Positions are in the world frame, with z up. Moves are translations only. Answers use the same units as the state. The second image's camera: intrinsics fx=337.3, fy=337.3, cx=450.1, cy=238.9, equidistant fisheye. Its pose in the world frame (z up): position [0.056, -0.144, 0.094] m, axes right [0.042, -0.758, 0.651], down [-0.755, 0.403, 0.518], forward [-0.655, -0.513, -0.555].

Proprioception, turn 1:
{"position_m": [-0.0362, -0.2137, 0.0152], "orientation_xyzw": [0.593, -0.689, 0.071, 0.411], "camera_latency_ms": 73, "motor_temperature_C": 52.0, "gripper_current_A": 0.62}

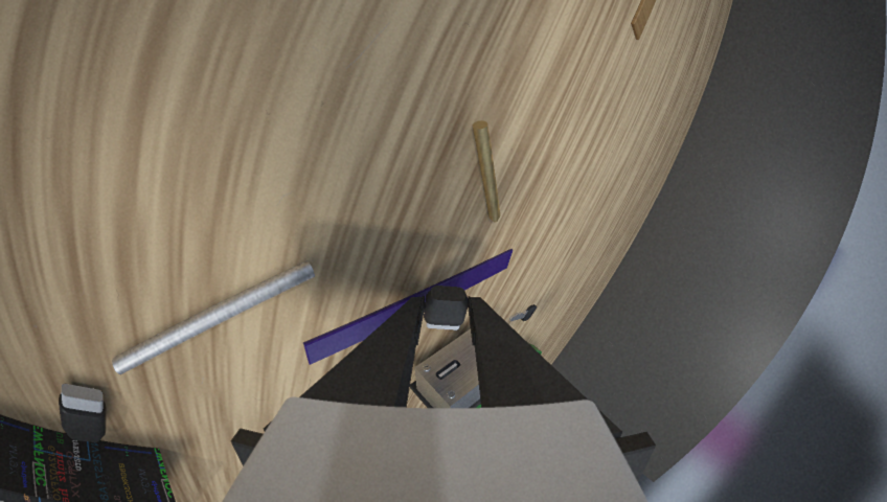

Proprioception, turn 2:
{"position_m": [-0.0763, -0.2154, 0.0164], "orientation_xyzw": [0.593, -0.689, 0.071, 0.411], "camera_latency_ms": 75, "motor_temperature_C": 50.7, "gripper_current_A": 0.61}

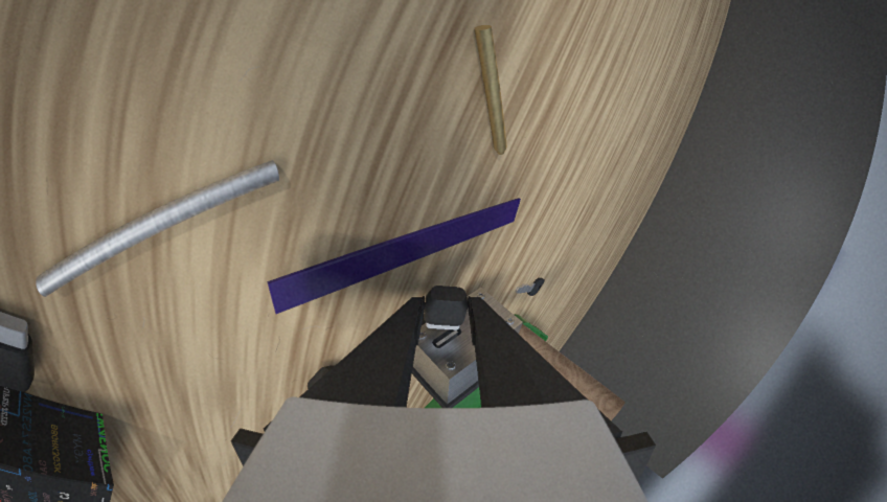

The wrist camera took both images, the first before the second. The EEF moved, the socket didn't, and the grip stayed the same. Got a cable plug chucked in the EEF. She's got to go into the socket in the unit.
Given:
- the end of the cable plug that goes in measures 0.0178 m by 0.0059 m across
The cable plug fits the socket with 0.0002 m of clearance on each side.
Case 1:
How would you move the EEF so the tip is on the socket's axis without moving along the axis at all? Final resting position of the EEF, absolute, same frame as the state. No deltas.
[-0.0763, -0.2154, 0.0205]
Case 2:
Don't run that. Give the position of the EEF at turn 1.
[-0.0362, -0.2137, 0.0152]
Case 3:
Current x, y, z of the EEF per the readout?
[-0.0763, -0.2154, 0.0164]
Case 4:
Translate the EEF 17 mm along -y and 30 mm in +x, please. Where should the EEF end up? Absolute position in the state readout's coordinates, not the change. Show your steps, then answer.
Now at [-0.0763, -0.2154, 0.0164]
Move by [0.0300, -0.0170, 0.0000]
x: -0.0763 + 0.0300 = -0.0463
y: -0.2154 - 0.0170 = -0.2324
z: 0.0164 + 0.0000 = 0.0164
So: [-0.0463, -0.2324, 0.0164]
